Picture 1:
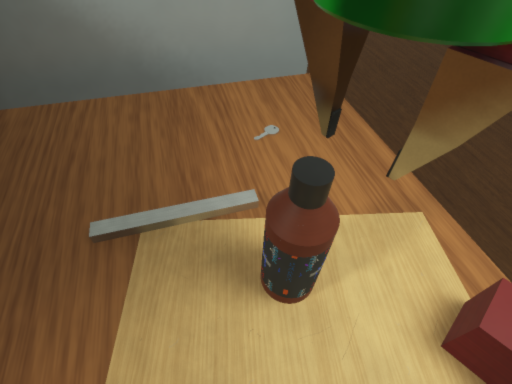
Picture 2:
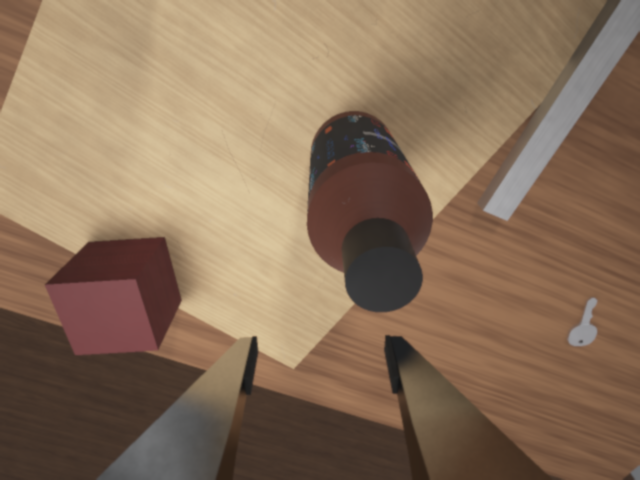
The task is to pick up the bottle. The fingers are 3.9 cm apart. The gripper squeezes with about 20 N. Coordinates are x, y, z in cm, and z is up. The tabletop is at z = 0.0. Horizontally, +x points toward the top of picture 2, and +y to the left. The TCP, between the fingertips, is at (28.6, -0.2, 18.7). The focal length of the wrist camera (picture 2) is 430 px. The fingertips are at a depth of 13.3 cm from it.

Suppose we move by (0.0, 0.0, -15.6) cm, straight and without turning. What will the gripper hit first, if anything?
The bottle

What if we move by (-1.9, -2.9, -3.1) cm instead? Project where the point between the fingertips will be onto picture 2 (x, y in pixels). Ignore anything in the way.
(393, 326)

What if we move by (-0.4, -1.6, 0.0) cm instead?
(370, 351)

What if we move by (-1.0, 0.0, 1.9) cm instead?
(321, 418)

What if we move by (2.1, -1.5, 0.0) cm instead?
(374, 285)
